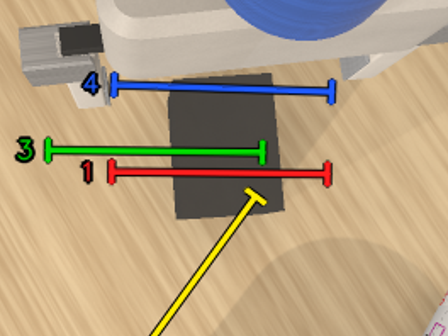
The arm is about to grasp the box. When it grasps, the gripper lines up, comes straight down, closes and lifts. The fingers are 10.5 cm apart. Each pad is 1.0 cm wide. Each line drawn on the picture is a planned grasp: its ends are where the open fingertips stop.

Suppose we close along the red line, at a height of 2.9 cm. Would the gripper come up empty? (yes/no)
no
